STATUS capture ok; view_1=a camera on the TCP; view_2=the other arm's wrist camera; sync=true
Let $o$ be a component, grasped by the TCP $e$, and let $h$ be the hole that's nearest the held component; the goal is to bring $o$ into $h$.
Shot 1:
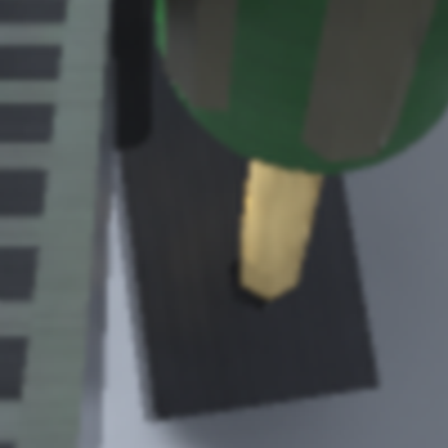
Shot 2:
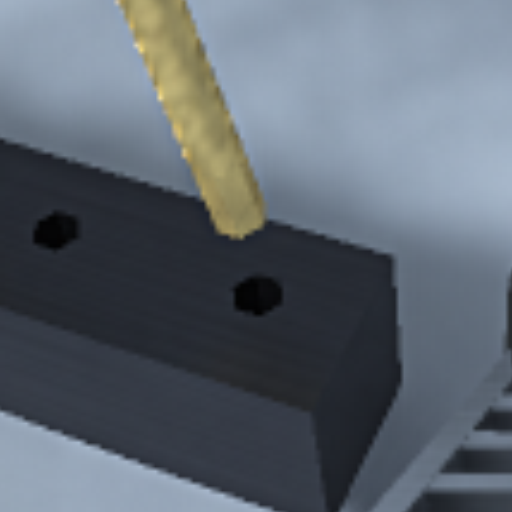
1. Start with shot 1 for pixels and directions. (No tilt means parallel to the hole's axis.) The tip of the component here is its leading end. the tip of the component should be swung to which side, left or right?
left
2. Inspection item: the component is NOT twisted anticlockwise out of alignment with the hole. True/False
True
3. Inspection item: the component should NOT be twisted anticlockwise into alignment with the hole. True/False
False
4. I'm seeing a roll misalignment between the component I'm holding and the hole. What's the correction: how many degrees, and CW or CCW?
9° CCW
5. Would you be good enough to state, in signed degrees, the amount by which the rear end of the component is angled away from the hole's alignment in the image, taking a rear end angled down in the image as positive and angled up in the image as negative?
-11°
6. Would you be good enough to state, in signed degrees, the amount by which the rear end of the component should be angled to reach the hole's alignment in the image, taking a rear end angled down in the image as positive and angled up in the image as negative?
+11°
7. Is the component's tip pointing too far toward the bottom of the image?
Yes
